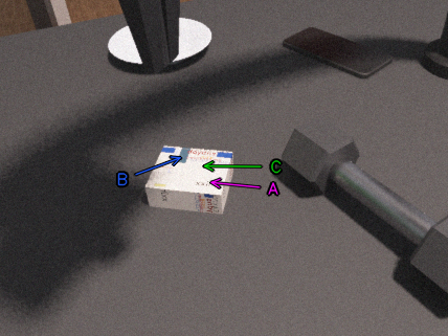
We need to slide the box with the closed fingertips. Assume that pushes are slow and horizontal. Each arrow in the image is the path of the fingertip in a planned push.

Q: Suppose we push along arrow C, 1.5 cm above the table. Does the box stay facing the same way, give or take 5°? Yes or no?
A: No
